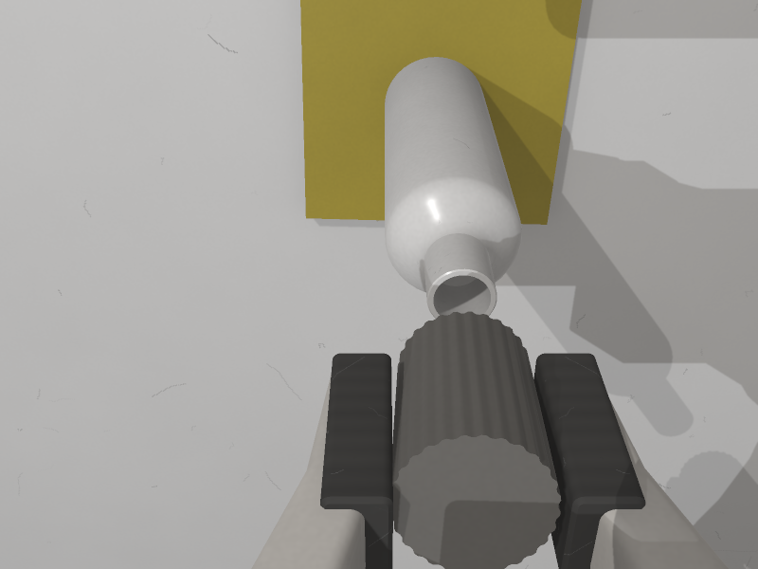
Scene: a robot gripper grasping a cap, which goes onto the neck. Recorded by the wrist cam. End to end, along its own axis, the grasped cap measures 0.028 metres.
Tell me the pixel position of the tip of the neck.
[462, 299]
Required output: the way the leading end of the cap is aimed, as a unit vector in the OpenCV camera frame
[0.05, -0.40, 0.91]
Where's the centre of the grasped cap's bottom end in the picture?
[463, 370]
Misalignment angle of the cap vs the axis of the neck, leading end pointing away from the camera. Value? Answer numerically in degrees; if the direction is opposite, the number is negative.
9.1
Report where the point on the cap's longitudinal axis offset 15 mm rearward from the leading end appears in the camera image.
[468, 434]
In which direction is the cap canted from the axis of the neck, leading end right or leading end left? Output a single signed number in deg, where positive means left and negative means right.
-1.3
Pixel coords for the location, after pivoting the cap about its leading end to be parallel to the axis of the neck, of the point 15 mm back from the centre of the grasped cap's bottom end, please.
[473, 449]
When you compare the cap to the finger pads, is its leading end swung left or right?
Right
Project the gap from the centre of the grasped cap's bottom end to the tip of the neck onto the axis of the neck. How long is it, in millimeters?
18 mm
